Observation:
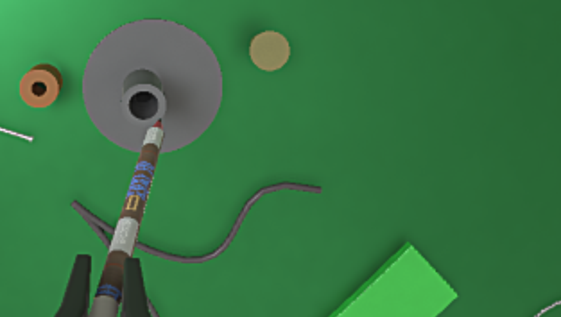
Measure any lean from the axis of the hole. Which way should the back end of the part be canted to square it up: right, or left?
It should be canted right.
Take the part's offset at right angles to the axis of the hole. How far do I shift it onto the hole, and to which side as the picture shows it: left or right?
7 mm to the left
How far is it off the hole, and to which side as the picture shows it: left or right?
7 mm to the right
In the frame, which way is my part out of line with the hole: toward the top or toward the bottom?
bottom
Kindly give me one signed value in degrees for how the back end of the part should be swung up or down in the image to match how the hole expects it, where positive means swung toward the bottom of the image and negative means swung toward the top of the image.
-9°
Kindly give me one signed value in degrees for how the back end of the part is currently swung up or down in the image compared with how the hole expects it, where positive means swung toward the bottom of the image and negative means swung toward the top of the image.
+9°
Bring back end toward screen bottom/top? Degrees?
Toward screen top, 9°
